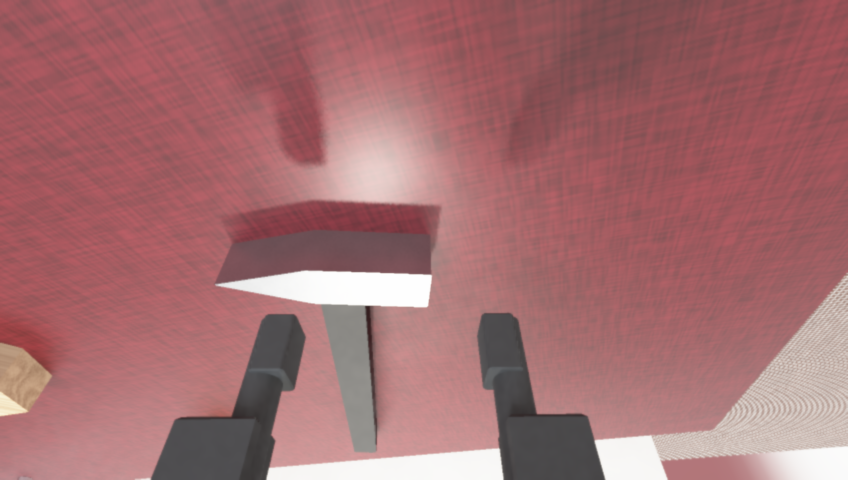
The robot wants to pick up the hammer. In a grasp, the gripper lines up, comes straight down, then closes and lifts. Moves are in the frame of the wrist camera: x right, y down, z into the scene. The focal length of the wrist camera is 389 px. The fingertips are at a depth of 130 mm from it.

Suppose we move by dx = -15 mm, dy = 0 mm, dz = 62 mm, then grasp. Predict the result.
It's held firmly, and lifts cleanly.

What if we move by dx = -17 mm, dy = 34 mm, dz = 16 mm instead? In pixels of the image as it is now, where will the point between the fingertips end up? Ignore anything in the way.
(349, 406)

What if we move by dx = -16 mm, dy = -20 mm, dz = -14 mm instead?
(333, 267)

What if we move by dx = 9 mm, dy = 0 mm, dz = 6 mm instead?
(416, 321)

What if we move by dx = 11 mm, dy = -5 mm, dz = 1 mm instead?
(424, 310)

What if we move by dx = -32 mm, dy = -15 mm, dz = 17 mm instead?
(309, 276)

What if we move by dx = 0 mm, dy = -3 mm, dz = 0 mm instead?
(390, 316)

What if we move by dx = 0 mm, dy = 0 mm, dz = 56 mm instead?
(400, 299)
